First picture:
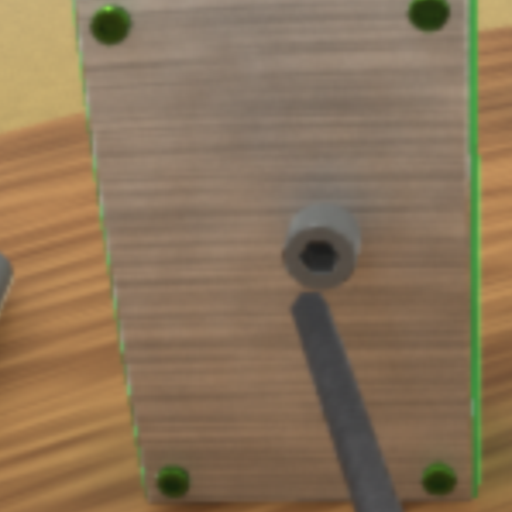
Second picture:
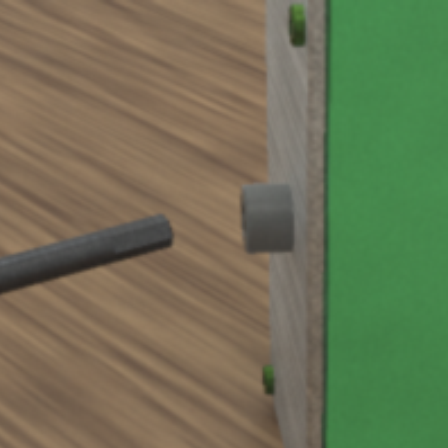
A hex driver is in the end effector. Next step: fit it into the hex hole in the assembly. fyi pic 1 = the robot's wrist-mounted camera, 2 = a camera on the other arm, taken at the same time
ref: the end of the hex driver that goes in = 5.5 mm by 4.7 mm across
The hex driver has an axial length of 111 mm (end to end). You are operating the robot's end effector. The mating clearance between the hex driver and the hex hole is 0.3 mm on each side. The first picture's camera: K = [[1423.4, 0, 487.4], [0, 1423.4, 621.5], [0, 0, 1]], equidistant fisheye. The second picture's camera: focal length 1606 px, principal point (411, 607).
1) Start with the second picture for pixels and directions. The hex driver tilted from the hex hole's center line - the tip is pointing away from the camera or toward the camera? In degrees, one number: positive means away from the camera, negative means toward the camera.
12
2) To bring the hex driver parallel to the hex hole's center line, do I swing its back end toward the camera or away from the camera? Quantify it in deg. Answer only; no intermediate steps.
Away, 12°
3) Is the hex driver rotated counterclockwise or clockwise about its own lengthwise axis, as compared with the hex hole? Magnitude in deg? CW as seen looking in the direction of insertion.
Clockwise, 6°
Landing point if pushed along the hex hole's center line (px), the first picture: (317, 267)
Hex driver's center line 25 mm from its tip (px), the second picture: (18, 271)
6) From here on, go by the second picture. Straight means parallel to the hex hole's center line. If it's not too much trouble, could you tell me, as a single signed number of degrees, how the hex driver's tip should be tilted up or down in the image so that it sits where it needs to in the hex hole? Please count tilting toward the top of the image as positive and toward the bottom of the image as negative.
-13°
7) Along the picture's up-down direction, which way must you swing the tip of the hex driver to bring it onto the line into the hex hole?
Downward
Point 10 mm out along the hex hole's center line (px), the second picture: (180, 221)
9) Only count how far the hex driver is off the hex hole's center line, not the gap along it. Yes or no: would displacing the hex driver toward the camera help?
Yes
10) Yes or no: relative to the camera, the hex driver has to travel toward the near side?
Yes
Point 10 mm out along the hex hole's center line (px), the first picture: (312, 289)
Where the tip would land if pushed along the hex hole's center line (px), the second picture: (243, 227)
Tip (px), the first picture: (308, 305)
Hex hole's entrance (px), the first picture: (319, 258)
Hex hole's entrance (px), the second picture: (243, 219)
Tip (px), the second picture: (168, 229)
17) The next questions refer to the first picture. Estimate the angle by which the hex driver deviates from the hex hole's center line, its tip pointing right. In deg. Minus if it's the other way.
-18
